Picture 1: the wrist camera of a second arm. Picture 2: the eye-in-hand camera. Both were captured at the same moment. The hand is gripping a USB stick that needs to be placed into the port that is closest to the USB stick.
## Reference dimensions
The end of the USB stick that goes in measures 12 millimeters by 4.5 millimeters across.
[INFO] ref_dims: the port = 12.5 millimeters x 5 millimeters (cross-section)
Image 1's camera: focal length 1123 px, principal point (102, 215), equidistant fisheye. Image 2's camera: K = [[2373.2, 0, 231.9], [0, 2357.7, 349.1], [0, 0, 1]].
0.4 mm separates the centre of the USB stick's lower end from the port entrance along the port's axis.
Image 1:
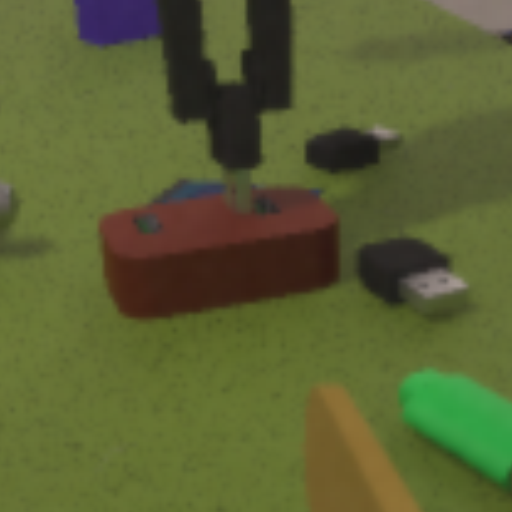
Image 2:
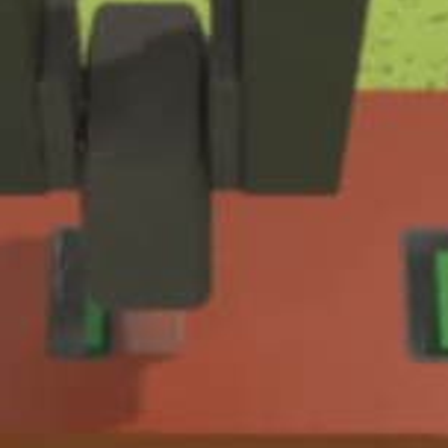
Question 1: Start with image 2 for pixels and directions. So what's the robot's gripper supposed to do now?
Tilt the USB stick's rear end 2° further from the camera, pivoting on its bottom. Move the USB stick 6 mm to the left and 1 mm further from the camera. Then slide it straight in.
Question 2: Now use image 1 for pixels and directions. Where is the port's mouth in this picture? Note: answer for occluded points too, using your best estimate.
(262, 205)
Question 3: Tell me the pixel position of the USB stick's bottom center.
(238, 207)
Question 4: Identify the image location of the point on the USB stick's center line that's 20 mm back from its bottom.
(233, 130)
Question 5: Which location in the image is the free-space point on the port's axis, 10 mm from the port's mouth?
(259, 168)
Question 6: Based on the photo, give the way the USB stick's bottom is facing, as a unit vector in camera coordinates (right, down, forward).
[0.10, 0.95, 0.29]
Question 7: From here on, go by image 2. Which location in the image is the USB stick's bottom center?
(156, 292)
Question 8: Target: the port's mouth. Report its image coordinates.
(84, 291)
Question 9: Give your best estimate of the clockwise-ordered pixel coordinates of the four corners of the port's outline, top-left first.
(57, 230), (115, 230), (111, 355), (51, 354)
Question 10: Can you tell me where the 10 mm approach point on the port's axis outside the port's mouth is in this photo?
(78, 225)
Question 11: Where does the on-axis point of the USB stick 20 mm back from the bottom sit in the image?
(148, 162)
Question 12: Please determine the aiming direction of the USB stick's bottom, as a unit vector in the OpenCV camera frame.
[0.00, 0.48, 0.88]
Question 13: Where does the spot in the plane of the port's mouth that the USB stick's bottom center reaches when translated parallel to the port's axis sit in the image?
(156, 294)
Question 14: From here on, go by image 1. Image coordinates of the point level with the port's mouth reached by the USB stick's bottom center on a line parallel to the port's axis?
(239, 209)
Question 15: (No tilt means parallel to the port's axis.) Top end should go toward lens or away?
toward
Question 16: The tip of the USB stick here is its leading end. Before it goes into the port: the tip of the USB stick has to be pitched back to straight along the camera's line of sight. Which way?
Away from the lens
